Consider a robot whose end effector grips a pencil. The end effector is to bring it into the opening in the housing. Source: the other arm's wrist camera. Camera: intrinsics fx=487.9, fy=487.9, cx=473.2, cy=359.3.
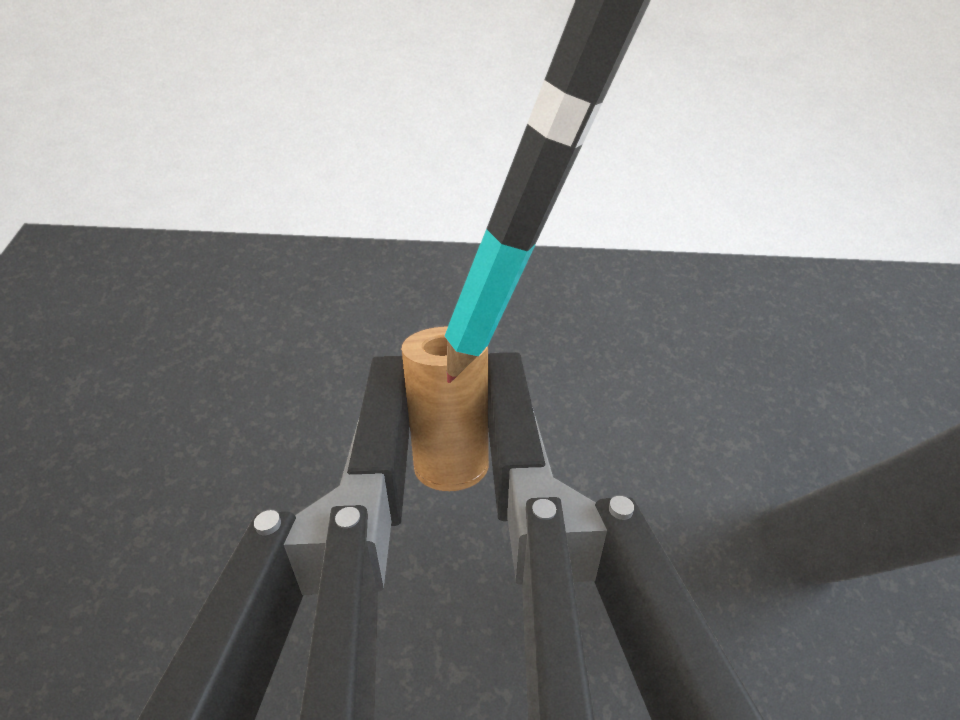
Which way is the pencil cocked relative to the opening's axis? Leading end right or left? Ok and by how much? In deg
left, 19°
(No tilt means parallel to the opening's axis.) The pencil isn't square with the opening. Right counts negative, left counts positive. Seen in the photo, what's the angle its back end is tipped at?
-19°
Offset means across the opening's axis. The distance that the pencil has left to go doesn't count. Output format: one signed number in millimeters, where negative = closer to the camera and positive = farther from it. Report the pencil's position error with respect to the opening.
-23.1
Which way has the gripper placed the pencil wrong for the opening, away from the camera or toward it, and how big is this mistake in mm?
Toward the camera, 23.1 mm.
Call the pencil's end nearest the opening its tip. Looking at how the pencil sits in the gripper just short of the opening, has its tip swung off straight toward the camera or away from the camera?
Its tip has swung 14° away from the camera.
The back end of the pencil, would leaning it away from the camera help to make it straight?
Yes
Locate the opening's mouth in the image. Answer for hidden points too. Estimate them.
[444, 344]
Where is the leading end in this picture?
[448, 381]
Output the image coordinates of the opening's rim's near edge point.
[445, 354]
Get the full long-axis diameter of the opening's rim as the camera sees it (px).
43 px
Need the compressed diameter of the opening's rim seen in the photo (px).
19 px
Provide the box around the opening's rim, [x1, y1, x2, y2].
[423, 335, 466, 354]
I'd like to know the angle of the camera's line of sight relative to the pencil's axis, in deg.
48°
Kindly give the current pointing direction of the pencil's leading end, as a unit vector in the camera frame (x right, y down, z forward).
[-0.33, 0.71, 0.62]
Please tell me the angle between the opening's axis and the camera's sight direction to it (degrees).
63°
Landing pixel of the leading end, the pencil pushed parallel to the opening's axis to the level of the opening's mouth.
[449, 390]
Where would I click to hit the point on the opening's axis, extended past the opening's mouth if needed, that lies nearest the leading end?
[444, 336]
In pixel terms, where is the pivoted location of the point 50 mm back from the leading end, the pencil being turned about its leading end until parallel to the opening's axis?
[435, 136]
